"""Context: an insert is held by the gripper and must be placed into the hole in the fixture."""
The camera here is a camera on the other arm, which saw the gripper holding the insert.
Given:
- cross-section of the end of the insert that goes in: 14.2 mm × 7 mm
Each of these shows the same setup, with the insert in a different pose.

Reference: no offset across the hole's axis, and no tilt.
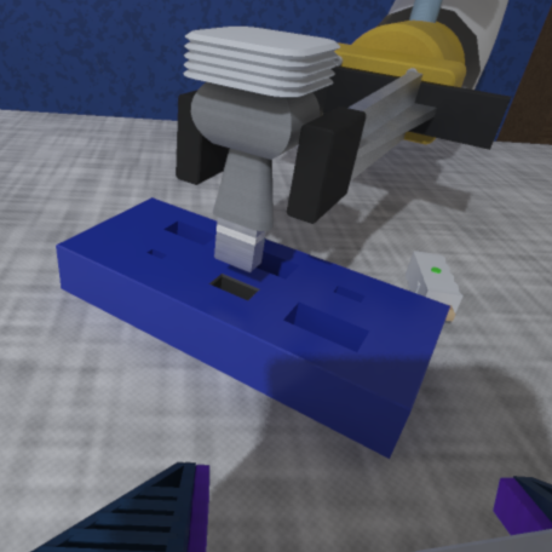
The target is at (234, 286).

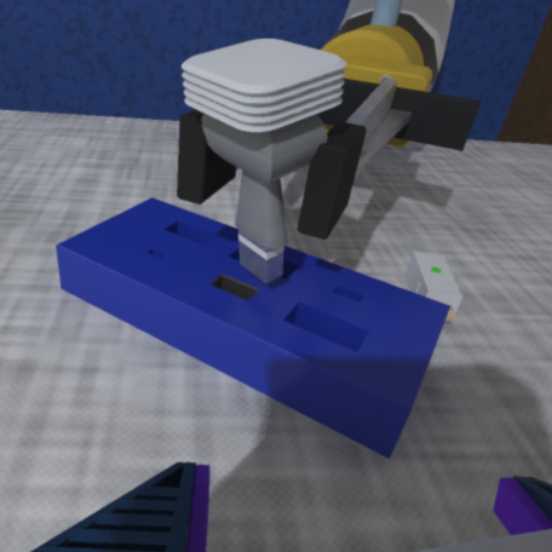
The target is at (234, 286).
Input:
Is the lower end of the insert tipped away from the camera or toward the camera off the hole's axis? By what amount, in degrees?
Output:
Away, 7°
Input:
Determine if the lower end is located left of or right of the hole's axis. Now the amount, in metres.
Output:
Right, 0.0082 m
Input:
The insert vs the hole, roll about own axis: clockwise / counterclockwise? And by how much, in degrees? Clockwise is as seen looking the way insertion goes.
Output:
Clockwise, 21°
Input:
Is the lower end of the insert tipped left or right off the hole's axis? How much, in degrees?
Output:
Right, 7°
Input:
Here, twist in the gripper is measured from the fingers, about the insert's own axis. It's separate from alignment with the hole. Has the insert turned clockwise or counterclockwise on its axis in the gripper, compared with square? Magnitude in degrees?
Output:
Clockwise, 28°
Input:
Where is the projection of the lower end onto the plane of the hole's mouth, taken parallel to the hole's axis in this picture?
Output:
(257, 287)
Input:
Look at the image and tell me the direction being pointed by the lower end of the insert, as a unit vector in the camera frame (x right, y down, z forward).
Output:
[0.06, 0.77, 0.64]

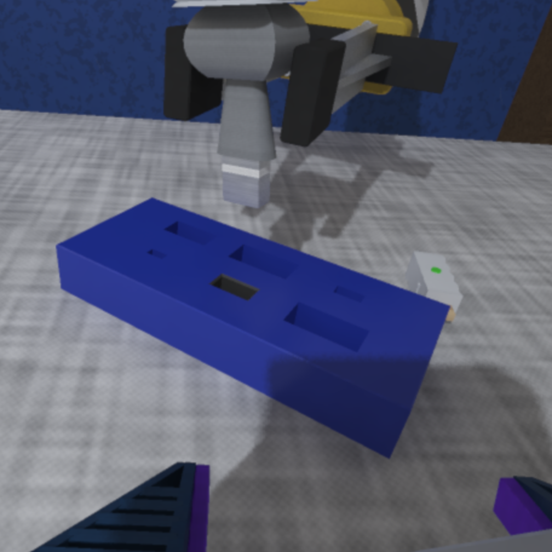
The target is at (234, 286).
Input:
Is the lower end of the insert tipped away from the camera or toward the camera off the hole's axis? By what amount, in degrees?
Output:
Toward, 3°
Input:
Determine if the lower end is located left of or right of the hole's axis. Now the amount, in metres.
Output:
Right, 0.0004 m
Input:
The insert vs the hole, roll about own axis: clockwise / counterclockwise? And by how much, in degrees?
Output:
Clockwise, 4°
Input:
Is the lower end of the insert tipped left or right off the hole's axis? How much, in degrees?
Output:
Right, 7°
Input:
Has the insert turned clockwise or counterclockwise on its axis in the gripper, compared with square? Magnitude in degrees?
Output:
Clockwise, 12°
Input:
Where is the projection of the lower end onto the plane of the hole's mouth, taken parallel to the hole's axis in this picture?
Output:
(237, 267)
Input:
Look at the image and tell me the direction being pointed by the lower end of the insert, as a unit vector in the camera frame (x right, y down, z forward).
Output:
[0.04, 0.87, 0.50]

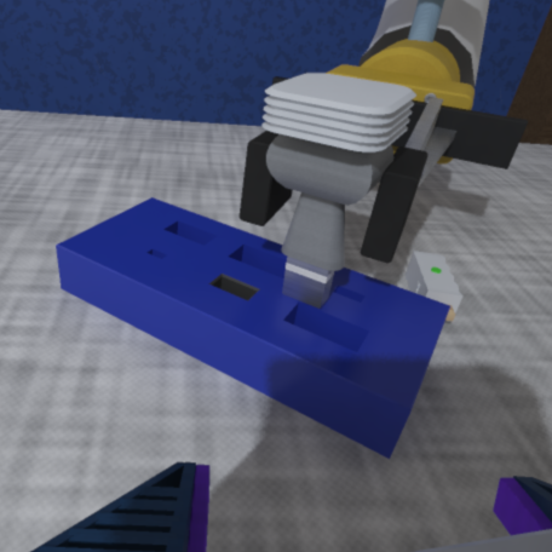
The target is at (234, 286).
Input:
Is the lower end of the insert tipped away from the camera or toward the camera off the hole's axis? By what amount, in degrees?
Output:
Away, 1°
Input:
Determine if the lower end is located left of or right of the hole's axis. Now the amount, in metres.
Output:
Right, 0.0245 m
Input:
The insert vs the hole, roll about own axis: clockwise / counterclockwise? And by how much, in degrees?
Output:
Clockwise, 1°
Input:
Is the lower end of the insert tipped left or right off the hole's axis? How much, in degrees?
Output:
Right, 2°
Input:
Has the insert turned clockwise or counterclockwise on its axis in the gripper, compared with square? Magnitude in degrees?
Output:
Clockwise, 7°
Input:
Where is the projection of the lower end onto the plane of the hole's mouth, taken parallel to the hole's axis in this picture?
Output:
(304, 297)
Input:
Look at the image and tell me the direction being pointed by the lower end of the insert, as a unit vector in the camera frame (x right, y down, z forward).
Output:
[-0.04, 0.83, 0.56]

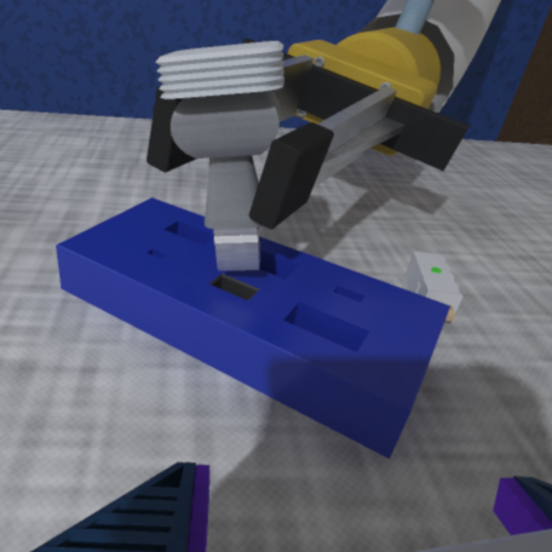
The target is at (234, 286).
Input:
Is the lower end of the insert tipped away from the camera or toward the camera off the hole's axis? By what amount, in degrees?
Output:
Toward, 5°
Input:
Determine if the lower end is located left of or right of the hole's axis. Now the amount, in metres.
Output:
Right, 0.0008 m
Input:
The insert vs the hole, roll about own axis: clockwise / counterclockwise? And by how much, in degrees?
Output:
Counterclockwise, 25°
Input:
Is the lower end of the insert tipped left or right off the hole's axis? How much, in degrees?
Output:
Right, 10°
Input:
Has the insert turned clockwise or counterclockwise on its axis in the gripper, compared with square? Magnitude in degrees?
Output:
Counterclockwise, 25°
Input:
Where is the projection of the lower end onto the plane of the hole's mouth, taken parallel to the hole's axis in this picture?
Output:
(237, 282)
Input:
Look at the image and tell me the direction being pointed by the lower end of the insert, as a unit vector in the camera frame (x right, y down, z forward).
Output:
[0.10, 0.88, 0.46]

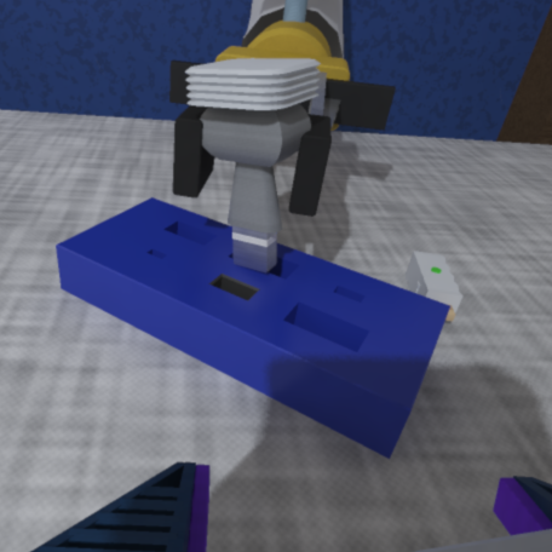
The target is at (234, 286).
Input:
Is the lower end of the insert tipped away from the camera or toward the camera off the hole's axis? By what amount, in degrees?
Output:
Toward, 4°
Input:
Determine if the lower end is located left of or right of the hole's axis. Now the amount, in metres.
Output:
Right, 0.0062 m
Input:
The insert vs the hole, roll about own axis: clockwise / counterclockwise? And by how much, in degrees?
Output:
Clockwise, 3°
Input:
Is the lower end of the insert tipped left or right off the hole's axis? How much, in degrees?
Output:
Right, 8°
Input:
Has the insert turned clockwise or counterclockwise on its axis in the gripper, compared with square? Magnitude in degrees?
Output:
Clockwise, 24°
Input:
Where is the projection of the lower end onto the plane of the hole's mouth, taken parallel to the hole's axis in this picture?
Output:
(254, 268)
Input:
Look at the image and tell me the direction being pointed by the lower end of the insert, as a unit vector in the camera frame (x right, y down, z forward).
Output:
[0.05, 0.88, 0.48]

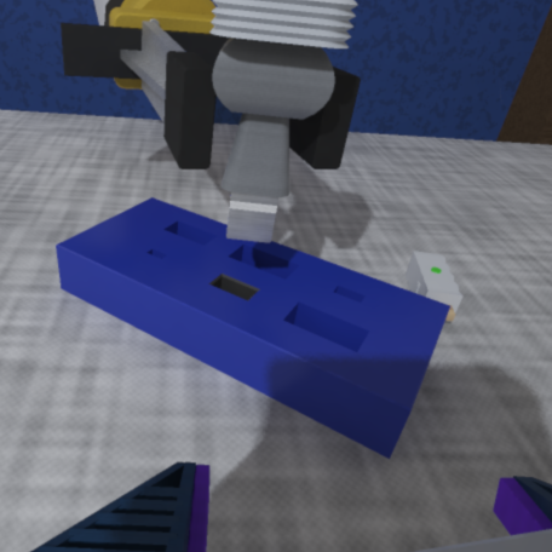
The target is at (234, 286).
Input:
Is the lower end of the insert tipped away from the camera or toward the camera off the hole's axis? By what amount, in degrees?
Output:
Toward, 1°
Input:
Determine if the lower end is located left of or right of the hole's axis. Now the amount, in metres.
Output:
Right, 0.0025 m
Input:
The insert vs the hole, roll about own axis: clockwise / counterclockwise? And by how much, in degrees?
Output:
Counterclockwise, 29°
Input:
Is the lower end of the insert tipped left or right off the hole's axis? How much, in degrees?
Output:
Left, 1°
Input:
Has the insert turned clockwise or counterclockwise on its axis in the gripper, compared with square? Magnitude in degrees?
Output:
Clockwise, 18°
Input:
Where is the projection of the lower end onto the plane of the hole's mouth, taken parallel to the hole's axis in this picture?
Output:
(241, 288)
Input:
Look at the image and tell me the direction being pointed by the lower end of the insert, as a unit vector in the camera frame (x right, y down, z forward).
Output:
[-0.09, 0.84, 0.53]

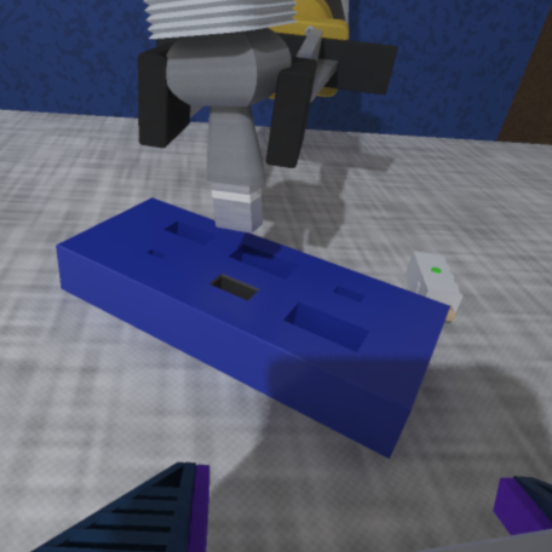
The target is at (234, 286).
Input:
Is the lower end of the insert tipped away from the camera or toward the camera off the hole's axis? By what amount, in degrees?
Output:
Toward, 4°
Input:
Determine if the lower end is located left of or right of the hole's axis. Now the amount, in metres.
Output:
Left, 0.0009 m
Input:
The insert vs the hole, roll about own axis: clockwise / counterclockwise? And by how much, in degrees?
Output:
Clockwise, 2°
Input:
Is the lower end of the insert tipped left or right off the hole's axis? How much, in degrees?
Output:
Right, 10°
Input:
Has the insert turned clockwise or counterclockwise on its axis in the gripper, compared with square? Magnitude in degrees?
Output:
Clockwise, 21°
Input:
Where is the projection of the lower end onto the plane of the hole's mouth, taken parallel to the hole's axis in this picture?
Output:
(232, 278)
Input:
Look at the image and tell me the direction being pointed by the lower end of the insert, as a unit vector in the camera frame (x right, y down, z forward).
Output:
[0.10, 0.87, 0.48]
